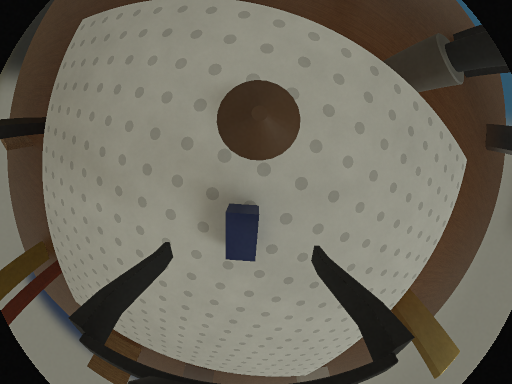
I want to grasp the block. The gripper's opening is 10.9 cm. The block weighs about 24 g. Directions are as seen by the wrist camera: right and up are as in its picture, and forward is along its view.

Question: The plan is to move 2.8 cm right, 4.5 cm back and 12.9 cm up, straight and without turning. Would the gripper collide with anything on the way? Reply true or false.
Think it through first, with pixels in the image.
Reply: Path of the gripper's tip: (239, 255) to (283, 48)
Height above the table: 4.3 cm to 5.4 cm
Nothing is in the way.
Answer: false
